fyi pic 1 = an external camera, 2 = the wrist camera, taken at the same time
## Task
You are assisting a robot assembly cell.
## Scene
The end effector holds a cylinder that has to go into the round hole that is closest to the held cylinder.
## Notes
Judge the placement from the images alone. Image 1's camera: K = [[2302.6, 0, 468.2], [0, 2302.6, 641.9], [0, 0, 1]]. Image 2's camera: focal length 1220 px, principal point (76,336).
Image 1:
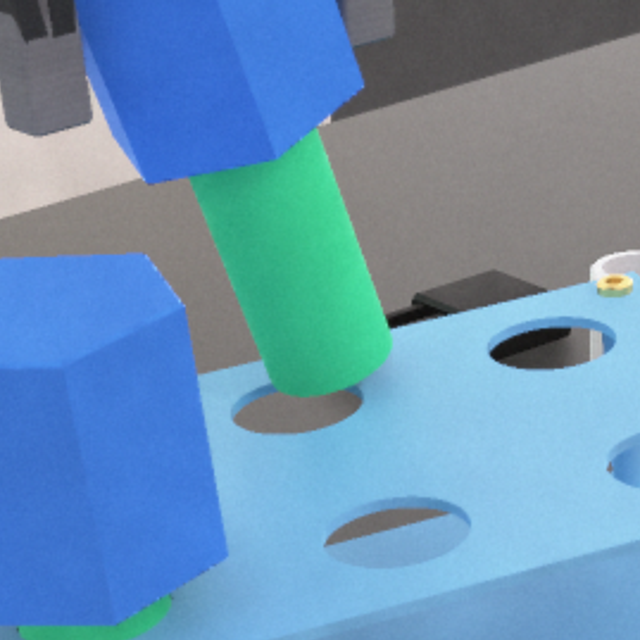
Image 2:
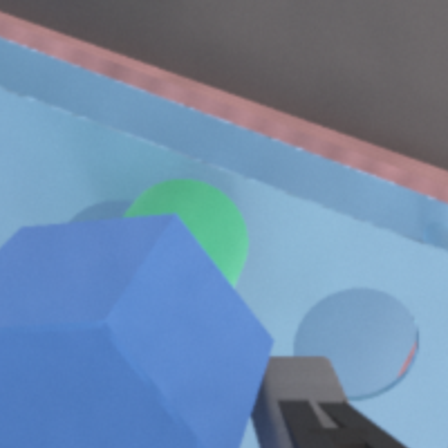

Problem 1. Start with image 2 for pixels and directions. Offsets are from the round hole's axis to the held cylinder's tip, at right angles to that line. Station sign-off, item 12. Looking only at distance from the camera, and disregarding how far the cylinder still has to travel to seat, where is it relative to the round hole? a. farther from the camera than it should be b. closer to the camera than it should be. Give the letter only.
b
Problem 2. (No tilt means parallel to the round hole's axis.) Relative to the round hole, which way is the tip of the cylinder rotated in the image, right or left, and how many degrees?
Right, 13 degrees
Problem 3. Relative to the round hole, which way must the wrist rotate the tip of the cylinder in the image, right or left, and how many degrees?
Left, 13 degrees
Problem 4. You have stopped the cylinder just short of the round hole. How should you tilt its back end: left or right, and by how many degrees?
Right, 13°
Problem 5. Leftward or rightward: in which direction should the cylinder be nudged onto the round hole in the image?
Leftward
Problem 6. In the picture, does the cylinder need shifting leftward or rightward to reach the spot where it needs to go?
It needs shifting leftward.
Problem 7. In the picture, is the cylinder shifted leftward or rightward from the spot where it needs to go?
It's shifted rightward.
